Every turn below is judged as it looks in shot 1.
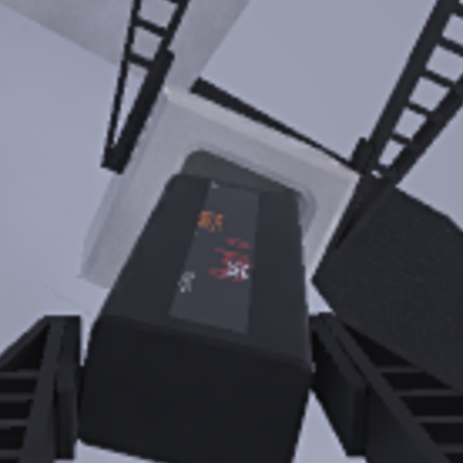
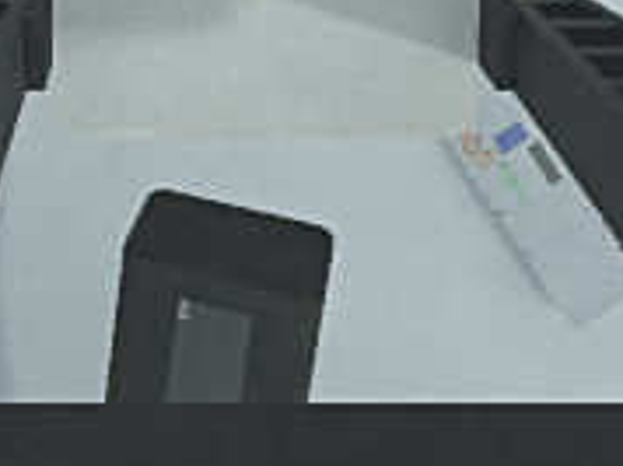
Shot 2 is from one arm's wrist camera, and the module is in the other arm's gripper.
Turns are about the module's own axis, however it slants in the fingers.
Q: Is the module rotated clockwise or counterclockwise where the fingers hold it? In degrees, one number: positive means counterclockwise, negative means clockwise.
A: -11

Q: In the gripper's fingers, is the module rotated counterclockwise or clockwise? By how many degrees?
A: 11° clockwise
